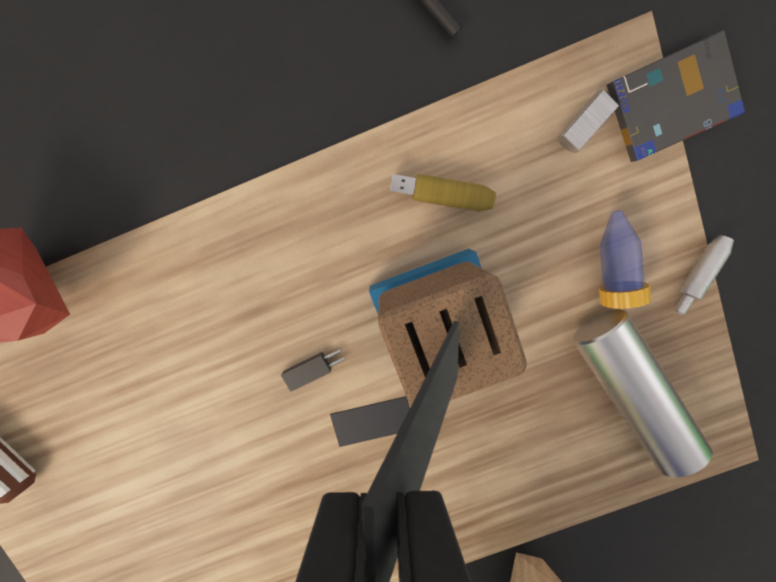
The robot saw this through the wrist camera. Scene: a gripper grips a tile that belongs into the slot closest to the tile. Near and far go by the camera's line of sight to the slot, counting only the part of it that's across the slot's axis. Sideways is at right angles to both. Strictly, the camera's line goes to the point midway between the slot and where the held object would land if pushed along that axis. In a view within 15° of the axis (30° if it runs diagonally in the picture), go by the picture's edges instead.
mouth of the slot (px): (453, 338)
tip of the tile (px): (455, 349)
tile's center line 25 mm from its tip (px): (445, 376)
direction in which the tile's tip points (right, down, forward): [0.31, -0.23, 0.92]
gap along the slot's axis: 0.0010 m
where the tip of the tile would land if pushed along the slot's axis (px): (455, 348)
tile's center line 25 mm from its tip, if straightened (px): (469, 374)

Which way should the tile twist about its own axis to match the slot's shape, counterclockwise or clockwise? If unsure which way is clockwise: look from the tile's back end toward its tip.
counterclockwise

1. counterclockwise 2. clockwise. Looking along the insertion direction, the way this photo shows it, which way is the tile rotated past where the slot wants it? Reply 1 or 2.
2

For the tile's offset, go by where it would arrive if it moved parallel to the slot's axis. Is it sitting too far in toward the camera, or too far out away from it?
Too far out away from it

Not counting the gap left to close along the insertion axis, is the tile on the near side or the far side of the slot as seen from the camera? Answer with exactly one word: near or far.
far

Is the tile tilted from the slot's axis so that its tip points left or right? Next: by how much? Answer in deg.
18° right
